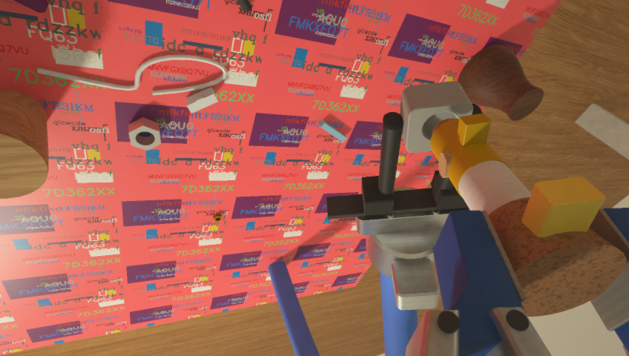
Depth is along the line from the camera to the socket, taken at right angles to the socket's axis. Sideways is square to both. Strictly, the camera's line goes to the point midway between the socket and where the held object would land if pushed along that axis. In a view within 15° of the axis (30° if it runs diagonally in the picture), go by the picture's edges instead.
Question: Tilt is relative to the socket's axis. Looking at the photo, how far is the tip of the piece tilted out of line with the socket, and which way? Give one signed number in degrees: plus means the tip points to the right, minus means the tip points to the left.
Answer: -7°
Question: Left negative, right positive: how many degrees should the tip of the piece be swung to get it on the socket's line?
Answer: 7°
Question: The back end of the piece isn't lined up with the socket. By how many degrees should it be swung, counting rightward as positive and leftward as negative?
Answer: -7°
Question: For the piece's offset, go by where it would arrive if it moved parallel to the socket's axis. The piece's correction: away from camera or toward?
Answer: Away from the camera.
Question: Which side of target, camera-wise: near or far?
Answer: Near.
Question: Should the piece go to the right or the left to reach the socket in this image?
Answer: The left
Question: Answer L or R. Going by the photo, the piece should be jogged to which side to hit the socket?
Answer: L
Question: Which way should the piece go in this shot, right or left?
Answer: It should go left.
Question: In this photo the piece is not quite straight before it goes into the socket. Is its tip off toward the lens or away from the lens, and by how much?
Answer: Away from the lens, 5°
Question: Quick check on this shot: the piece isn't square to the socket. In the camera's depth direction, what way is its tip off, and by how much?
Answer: Away from the camera, 5°
